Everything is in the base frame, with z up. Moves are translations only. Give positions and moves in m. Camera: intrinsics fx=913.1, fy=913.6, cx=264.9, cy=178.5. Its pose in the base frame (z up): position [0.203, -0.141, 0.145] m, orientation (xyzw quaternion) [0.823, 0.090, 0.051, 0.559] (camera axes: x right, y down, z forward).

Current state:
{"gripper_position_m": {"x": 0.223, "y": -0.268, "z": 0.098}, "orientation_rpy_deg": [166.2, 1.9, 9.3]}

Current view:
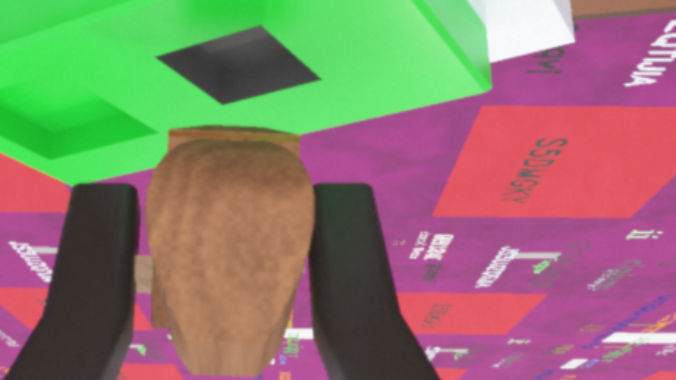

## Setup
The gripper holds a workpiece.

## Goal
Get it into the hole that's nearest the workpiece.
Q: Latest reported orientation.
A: [166.2, 1.9, 9.3]
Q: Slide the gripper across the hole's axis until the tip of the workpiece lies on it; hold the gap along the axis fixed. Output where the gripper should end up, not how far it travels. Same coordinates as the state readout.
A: {"x": 0.223, "y": -0.266, "z": 0.098}
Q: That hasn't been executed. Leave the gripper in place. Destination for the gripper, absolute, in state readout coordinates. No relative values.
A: {"x": 0.223, "y": -0.268, "z": 0.098}
